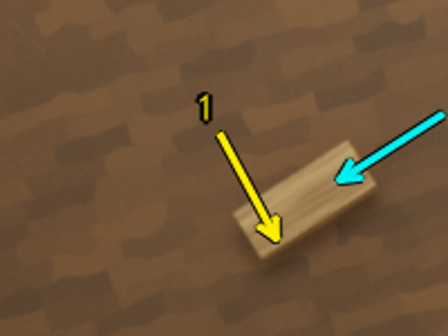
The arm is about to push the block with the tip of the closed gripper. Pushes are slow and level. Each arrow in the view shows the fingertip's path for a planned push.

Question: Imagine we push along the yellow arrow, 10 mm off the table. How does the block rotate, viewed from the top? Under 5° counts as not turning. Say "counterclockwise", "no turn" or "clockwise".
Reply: counterclockwise

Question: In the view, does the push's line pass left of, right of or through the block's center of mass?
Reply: Left of it

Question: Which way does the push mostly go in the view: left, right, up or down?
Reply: down
